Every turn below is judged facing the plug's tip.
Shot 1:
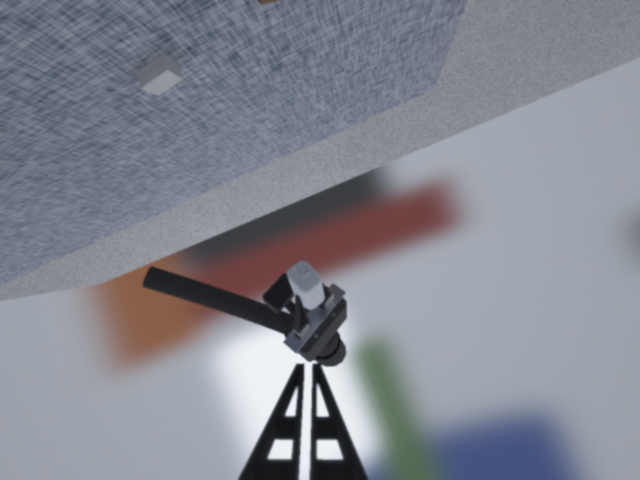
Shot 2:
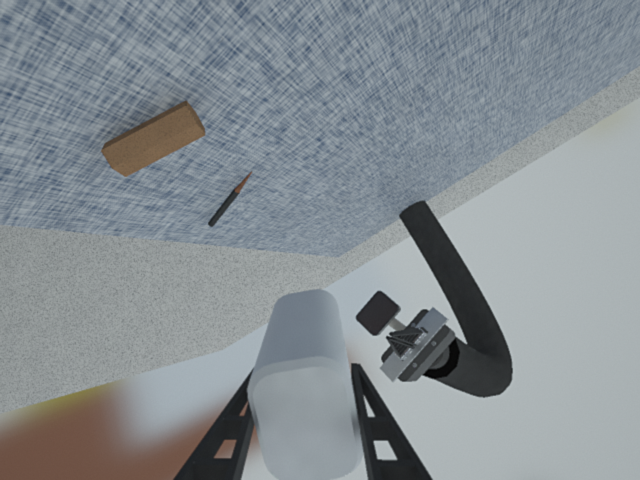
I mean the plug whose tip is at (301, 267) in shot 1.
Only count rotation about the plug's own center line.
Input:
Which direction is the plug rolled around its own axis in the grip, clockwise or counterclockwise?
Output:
Clockwise
